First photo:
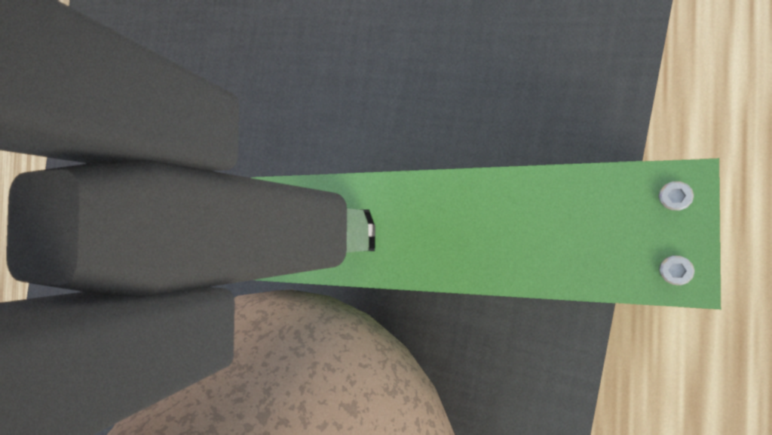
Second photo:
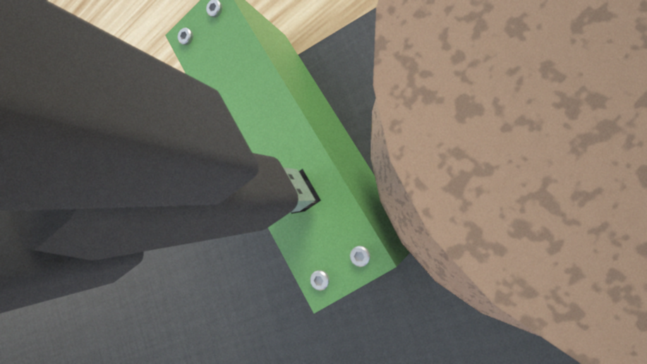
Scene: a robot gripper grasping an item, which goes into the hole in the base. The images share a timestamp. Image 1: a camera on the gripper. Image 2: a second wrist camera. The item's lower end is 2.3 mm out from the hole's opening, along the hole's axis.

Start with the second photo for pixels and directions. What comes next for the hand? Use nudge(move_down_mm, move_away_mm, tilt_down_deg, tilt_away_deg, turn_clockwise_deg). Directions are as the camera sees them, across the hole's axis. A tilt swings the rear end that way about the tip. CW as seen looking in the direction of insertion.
nudge(0.0, 0.0, 0, 0, 0)
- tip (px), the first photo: [349, 230]
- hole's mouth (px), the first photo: [354, 230]
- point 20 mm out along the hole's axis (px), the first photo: [296, 229]
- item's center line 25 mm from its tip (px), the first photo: [265, 229]
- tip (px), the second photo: [293, 193]
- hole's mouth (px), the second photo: [298, 193]
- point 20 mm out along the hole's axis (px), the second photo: [249, 193]
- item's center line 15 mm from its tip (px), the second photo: [257, 193]
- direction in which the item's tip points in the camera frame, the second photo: [0.36, 0.03, 0.93]
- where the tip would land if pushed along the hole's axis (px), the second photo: [298, 193]
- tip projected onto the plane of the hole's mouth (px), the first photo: [354, 230]
